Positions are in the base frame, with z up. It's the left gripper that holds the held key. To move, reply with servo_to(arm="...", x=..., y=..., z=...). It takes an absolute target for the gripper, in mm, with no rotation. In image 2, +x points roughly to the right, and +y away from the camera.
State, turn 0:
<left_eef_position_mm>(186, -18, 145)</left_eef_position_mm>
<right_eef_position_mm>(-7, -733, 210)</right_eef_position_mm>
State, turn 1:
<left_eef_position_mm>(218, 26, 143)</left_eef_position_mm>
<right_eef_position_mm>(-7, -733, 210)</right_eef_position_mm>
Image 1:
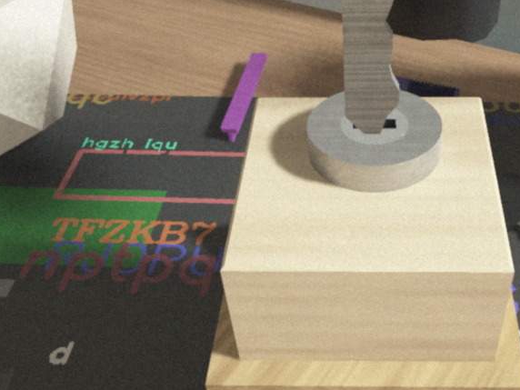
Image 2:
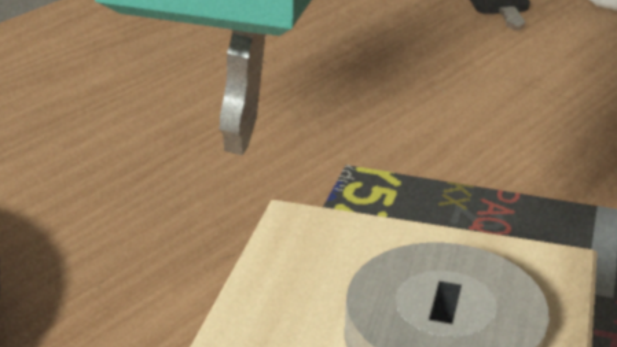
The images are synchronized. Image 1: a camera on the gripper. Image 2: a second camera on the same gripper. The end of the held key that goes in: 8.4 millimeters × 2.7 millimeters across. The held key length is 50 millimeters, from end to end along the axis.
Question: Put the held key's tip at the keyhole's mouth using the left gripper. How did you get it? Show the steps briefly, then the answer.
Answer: Now at (218, 26, 143)
Move by (29, -12, -20)
x: 218 + 29 = 247
y: 26 - 12 = 14
z: 143 - 20 = 123
So: servo_to(arm="left", x=247, y=14, z=123)
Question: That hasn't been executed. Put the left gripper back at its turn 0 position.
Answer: servo_to(arm="left", x=186, y=-18, z=145)
